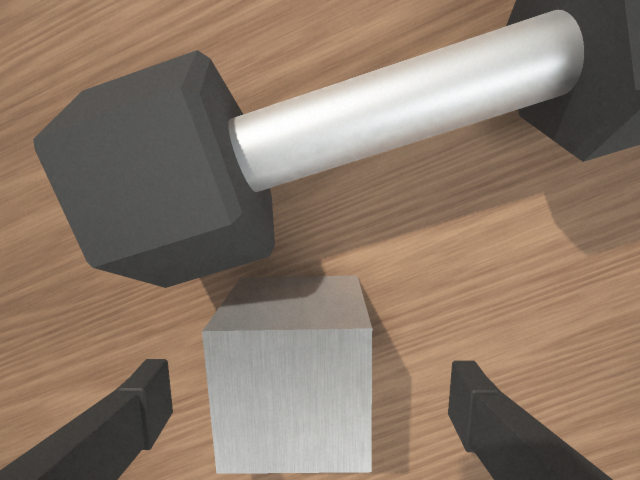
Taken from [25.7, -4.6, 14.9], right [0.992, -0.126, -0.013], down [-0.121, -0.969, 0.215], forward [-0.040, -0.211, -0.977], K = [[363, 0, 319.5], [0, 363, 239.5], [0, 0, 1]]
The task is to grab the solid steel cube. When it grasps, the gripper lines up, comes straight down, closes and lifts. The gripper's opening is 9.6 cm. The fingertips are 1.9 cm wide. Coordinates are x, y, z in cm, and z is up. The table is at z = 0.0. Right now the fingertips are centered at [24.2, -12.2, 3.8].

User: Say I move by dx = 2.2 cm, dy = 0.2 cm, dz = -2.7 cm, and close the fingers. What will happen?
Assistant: A finger hits the solid steel cube on the way in.
